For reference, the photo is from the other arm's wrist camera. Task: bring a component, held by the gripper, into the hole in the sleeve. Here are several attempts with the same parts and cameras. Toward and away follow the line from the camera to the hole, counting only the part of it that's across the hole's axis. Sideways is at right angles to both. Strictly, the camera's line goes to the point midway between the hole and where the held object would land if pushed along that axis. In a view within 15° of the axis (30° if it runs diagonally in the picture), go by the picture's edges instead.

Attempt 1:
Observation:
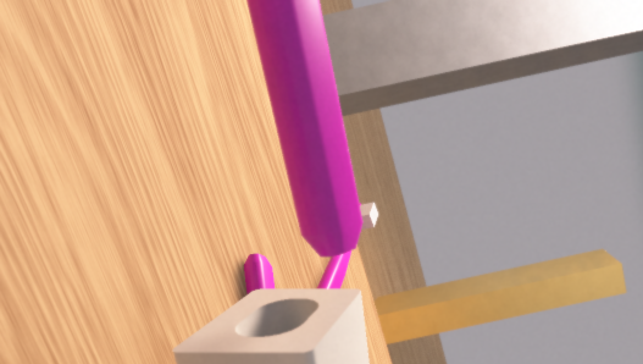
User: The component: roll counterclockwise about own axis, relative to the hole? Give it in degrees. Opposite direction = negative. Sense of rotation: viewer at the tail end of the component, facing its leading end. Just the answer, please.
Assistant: -11.9
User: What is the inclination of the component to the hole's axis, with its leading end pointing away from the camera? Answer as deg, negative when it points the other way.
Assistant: -6.6
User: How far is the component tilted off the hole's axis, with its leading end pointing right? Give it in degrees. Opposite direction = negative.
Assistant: 4.1
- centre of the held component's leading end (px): (338, 252)

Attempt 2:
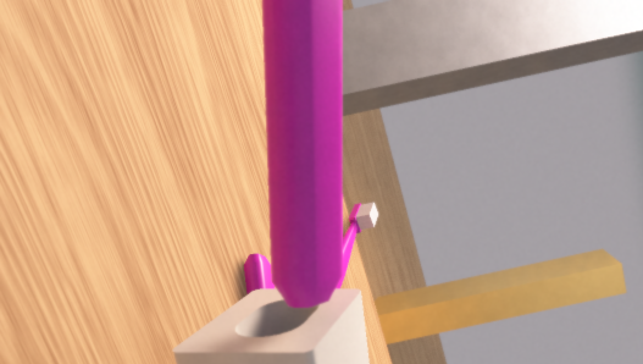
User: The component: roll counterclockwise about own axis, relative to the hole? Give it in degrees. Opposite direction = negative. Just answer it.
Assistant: -14.8
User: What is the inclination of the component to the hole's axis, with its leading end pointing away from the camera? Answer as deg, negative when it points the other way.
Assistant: -5.4
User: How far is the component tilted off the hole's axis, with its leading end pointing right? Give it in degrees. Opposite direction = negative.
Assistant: -7.2
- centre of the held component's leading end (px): (309, 302)

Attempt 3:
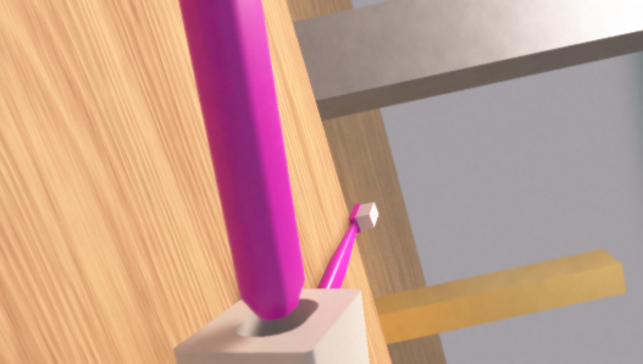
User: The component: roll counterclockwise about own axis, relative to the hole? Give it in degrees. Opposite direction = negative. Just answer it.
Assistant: 0.0
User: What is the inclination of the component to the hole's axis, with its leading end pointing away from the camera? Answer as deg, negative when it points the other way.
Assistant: 0.0
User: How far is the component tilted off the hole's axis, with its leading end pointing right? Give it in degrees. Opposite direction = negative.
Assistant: 0.0
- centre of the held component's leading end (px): (278, 311)

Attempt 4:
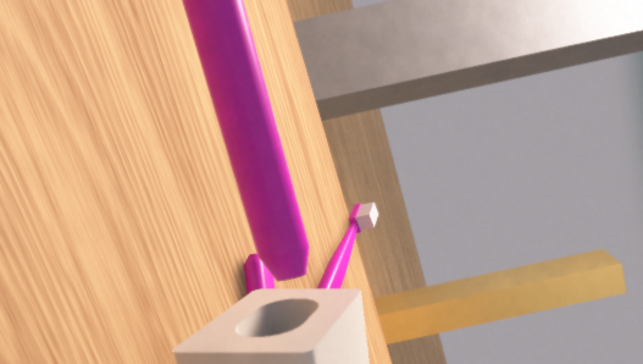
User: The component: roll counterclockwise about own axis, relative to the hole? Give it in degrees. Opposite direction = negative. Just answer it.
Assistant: 26.7
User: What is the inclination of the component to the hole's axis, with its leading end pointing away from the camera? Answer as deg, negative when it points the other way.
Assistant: -10.2
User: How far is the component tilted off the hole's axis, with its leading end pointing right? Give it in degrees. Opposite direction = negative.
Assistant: 5.7
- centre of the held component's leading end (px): (291, 276)

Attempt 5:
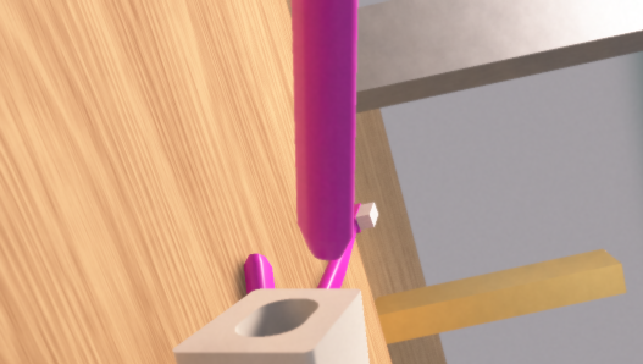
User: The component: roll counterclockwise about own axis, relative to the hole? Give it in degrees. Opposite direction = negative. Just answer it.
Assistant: 33.9
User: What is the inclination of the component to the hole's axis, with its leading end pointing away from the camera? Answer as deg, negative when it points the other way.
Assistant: 5.9
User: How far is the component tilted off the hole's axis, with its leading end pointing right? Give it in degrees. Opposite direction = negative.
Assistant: -6.5
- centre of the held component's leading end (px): (325, 252)
